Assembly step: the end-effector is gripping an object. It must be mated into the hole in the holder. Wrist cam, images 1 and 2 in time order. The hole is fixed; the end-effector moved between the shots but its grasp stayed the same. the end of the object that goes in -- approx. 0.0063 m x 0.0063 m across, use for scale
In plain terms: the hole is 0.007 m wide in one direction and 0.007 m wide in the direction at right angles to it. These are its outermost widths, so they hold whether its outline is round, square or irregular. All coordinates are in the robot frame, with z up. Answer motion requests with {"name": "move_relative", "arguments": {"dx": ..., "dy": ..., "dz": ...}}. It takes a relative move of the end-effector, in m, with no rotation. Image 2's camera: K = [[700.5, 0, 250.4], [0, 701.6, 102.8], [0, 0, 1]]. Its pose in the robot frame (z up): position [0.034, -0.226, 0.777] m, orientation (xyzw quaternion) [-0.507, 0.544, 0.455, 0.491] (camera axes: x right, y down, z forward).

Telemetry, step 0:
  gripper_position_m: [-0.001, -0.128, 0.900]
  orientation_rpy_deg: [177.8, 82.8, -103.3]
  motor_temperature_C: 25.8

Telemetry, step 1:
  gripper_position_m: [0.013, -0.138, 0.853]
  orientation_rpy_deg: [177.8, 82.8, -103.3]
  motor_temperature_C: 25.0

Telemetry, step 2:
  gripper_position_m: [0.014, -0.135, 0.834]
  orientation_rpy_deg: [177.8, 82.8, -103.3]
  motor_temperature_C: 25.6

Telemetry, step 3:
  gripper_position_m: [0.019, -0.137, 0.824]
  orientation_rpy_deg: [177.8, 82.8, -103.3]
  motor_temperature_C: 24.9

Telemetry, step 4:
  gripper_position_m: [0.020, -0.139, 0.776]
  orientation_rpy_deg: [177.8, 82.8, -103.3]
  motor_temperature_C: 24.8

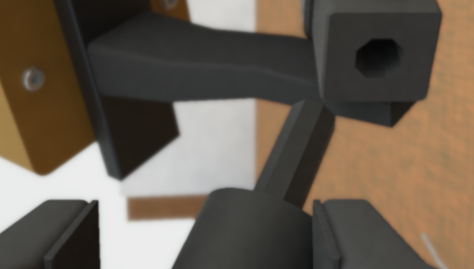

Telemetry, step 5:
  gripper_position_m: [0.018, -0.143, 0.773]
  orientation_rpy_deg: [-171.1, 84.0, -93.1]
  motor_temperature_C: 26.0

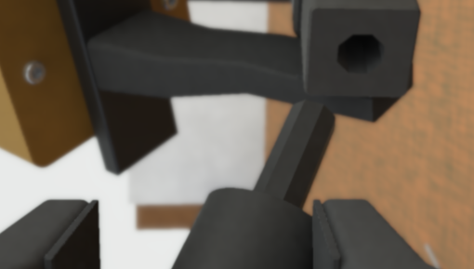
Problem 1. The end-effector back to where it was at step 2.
{"name": "move_relative", "arguments": {"dx": -0.004, "dy": 0.008, "dz": 0.061}}
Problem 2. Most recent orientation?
[-171.1, 84.0, -93.1]
